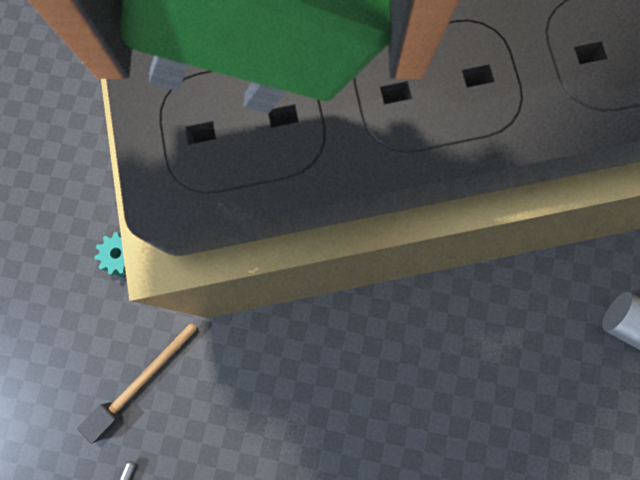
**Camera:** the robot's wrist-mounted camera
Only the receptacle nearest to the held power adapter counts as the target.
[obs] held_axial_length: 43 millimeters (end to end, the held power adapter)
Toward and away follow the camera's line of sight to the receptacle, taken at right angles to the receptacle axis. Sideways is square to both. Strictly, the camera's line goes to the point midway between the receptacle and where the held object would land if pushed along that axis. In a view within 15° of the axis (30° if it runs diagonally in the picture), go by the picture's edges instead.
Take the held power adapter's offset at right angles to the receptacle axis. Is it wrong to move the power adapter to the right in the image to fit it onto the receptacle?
No
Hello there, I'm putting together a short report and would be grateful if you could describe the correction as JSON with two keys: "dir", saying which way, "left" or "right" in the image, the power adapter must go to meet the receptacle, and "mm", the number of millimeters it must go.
{"dir": "right", "mm": 3}
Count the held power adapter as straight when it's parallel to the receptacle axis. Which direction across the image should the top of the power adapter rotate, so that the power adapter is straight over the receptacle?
Left
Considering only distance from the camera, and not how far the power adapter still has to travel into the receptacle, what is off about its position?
It is too far from the camera
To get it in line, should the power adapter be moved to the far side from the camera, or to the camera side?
To the camera side, 3 mm.
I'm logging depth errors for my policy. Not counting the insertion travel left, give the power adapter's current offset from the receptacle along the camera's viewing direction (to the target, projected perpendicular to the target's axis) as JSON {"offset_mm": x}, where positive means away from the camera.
{"offset_mm": 3}
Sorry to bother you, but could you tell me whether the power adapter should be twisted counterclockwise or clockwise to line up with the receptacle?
Counterclockwise
